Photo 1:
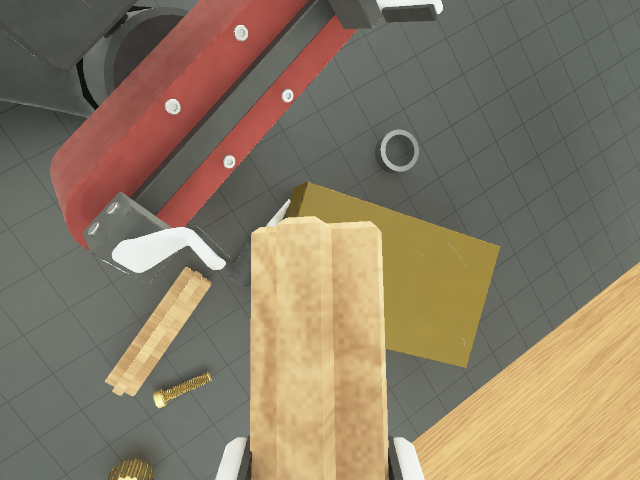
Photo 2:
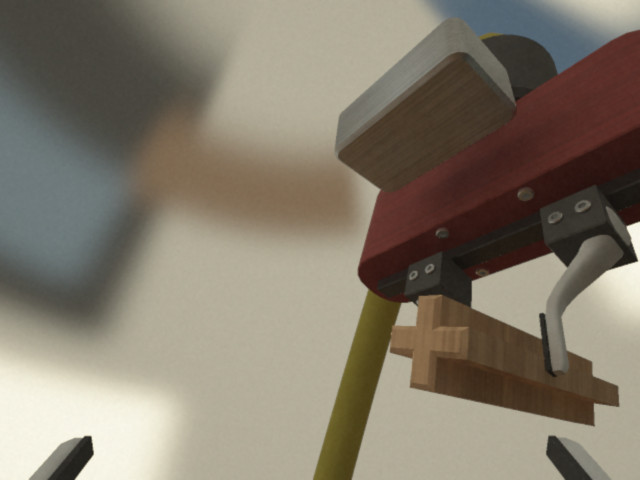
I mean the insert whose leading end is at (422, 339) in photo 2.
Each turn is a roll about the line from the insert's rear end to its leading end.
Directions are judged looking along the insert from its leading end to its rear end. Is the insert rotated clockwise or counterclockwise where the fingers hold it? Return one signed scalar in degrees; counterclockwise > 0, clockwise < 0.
-15

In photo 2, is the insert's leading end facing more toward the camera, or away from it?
toward

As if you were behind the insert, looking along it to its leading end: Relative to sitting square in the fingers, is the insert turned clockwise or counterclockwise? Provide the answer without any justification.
counterclockwise

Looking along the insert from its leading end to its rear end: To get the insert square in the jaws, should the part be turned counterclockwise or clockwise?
counterclockwise

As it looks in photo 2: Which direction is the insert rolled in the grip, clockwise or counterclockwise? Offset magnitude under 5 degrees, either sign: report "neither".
clockwise
